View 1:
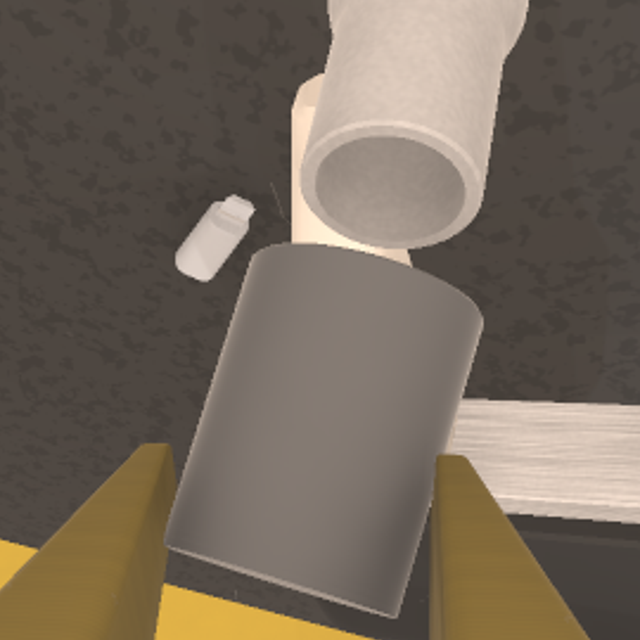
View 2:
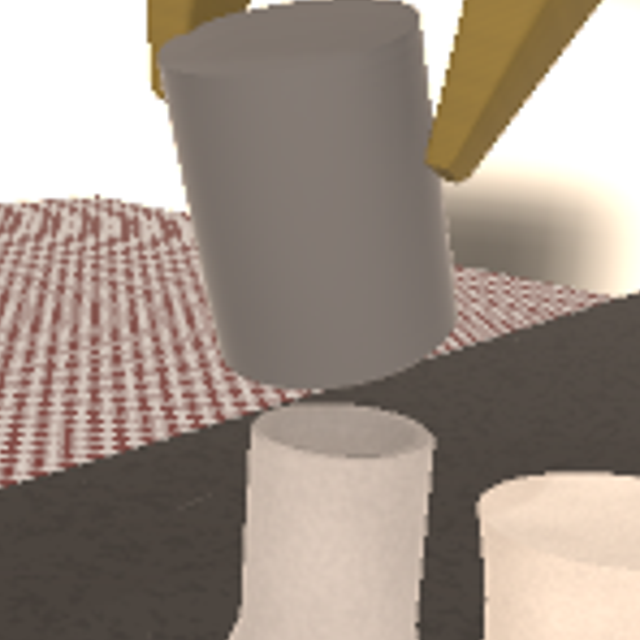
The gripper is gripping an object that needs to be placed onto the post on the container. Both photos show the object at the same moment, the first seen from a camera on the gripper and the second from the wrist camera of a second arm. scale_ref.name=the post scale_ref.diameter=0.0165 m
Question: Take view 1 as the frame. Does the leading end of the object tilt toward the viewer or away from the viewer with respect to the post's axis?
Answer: toward

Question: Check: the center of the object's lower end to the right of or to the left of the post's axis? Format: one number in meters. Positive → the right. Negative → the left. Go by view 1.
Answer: -0.0003

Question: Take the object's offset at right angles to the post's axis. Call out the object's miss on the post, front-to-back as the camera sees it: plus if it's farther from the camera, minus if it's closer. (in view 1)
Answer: +2.2 mm

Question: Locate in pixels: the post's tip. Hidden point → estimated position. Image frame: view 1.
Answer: (388, 191)

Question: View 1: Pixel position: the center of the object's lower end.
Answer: (365, 292)

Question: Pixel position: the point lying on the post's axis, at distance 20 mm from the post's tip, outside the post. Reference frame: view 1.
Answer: (351, 376)

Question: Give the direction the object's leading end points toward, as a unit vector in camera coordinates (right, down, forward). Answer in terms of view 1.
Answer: [0.30, -0.95, 0.09]

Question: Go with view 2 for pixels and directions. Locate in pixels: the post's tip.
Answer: (343, 428)

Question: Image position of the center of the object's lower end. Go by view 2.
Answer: (338, 328)

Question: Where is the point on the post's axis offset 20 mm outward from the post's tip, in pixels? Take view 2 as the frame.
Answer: (362, 208)

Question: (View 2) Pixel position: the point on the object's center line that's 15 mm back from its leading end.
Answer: (310, 168)

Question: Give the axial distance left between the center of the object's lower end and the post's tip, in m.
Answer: 0.0097

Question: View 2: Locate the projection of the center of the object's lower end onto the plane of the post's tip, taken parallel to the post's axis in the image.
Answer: (329, 434)

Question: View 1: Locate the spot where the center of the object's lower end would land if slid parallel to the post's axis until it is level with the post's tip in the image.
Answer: (382, 207)

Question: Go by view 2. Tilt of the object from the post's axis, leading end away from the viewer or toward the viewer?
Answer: away

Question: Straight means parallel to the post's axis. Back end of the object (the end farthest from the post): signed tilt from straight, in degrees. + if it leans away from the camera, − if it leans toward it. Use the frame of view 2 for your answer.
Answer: -16°
